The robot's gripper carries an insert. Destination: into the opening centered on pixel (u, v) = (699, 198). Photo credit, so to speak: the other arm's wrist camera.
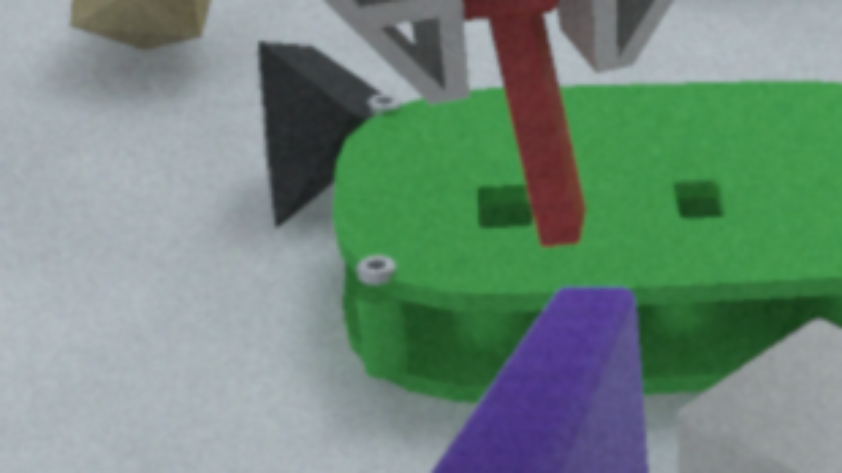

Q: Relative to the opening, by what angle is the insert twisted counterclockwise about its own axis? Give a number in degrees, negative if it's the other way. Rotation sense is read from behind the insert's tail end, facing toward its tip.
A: -9
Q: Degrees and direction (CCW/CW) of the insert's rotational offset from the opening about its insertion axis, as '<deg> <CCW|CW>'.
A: 9 CW
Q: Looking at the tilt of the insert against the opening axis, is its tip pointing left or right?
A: right
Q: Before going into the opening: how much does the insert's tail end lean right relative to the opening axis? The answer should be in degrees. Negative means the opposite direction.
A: -9
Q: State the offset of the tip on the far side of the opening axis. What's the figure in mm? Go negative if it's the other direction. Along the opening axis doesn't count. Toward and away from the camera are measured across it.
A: -21.2
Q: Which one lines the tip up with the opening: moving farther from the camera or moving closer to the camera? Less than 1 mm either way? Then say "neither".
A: farther
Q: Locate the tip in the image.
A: x=563, y=228
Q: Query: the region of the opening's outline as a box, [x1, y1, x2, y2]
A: [673, 180, 725, 217]
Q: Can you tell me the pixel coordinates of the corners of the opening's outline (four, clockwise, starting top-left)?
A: x=673, y=181, x=717, y=180, x=725, y=215, x=680, y=217
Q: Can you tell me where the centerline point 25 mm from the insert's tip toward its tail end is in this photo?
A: x=518, y=27
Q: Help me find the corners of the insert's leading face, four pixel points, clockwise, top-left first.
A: x=547, y=213, x=587, y=209, x=580, y=245, x=539, y=249
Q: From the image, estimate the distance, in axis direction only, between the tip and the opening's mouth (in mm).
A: 8.7 mm
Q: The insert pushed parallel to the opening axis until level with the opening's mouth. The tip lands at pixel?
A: x=565, y=293
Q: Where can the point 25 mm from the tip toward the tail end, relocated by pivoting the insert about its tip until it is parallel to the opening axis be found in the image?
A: x=557, y=26
